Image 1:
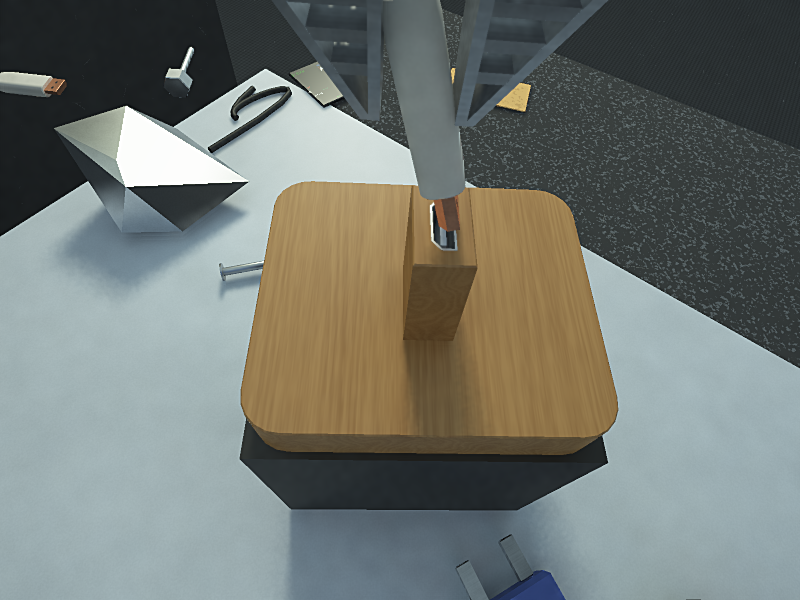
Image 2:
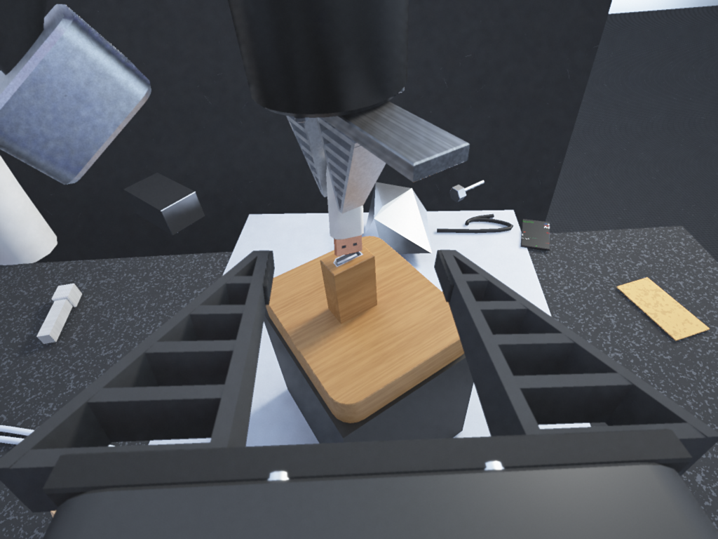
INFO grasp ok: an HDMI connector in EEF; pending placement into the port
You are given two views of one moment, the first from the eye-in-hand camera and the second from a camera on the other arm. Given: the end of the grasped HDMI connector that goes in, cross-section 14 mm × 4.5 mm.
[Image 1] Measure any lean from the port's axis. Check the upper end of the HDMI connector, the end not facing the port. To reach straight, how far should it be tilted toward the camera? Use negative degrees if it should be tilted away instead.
9°
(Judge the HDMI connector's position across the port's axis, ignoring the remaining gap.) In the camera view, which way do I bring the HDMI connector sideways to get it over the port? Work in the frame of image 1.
To the left
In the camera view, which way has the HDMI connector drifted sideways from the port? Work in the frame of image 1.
To the right
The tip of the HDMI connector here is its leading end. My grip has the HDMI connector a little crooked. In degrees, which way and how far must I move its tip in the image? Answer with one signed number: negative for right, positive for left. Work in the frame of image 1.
18°
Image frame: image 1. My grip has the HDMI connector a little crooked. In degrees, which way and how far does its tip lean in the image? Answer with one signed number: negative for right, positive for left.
-18°
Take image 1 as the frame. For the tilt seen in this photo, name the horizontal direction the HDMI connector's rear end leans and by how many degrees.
Left, 18°
